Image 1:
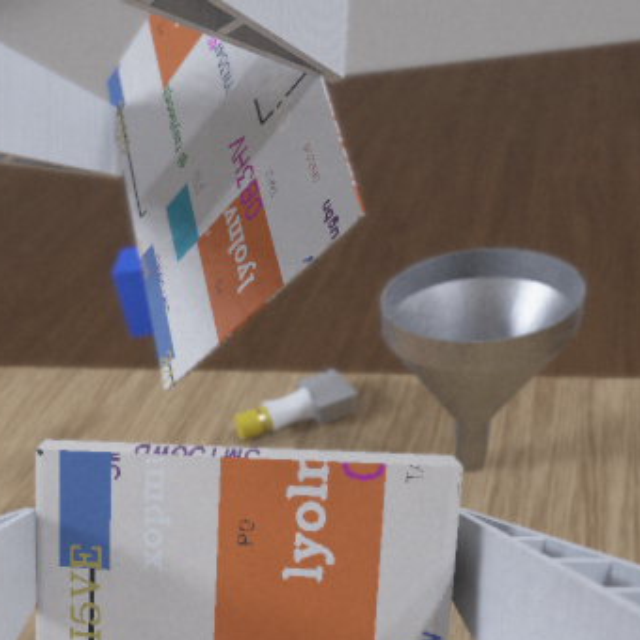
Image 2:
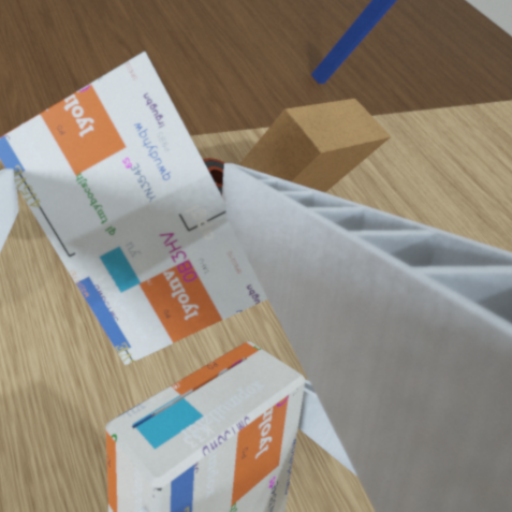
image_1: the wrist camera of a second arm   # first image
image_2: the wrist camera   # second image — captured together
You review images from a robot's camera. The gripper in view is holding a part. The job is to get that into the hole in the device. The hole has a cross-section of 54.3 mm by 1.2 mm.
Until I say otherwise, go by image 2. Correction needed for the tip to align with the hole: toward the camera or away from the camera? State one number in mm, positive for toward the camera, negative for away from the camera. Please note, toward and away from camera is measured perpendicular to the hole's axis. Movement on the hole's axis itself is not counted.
0.0
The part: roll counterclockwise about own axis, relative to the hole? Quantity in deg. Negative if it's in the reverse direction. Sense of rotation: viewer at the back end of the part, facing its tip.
-35
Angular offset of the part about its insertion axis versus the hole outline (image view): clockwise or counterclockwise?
clockwise
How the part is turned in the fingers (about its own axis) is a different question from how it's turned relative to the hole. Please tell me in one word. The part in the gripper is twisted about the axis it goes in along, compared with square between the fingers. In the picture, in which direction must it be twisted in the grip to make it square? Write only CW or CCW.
CCW
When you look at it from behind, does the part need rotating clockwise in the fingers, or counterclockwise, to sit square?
counterclockwise
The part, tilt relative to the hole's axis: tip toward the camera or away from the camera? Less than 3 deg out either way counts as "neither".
neither
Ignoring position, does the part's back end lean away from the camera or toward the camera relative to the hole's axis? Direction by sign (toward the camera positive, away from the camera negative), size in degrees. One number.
-1
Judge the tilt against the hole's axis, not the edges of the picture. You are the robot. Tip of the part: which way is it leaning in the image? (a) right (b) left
a
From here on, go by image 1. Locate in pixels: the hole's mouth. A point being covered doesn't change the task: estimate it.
(246, 448)
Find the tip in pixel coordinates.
(251, 315)
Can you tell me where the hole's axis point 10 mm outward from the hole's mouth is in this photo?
(248, 393)
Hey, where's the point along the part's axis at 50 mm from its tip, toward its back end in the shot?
(202, 108)
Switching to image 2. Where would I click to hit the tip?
(197, 331)
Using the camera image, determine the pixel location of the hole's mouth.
(194, 389)
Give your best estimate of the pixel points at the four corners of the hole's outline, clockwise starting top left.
(133, 424), (242, 358), (245, 359), (136, 427)
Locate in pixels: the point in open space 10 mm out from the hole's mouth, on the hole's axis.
(195, 365)
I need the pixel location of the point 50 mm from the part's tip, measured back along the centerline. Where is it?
(123, 201)
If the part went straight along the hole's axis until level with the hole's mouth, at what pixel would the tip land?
(194, 389)
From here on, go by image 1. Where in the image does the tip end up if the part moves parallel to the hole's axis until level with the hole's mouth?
(246, 448)
